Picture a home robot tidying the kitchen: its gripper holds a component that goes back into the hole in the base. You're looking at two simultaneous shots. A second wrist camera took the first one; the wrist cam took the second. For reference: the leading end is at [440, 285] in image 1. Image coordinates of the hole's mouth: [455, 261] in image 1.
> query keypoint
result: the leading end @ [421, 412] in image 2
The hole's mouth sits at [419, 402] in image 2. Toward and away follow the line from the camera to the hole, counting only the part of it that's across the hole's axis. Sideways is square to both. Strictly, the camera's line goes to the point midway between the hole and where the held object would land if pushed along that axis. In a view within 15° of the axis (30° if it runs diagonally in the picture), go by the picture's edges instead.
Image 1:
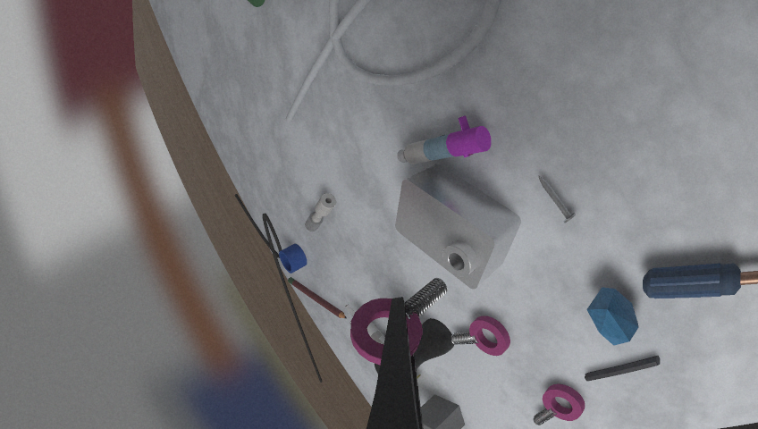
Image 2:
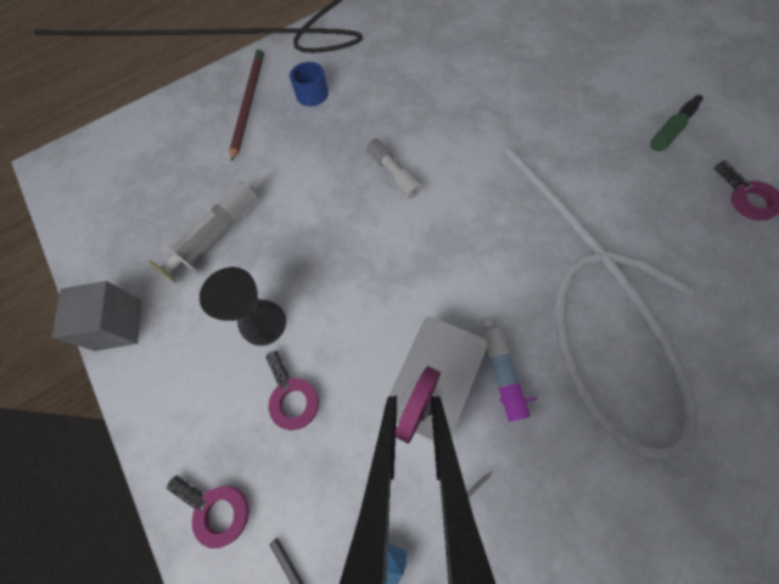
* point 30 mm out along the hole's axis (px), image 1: [419, 289]
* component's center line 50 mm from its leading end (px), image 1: [367, 345]
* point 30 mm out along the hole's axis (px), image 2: [419, 395]
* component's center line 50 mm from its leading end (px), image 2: [417, 400]
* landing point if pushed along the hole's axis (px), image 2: [420, 416]
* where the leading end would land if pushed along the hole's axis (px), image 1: [467, 264]

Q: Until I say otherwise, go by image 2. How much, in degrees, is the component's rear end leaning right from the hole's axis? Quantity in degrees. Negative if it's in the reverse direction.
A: -2

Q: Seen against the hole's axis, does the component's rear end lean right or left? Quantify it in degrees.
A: left, 2°

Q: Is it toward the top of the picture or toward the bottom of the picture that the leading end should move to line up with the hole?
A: up

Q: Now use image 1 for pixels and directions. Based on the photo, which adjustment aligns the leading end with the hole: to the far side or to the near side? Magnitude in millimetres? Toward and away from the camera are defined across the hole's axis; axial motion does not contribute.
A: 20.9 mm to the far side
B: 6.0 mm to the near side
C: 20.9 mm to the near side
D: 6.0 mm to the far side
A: D

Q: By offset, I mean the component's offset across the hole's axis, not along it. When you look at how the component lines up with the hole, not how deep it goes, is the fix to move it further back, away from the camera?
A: Yes
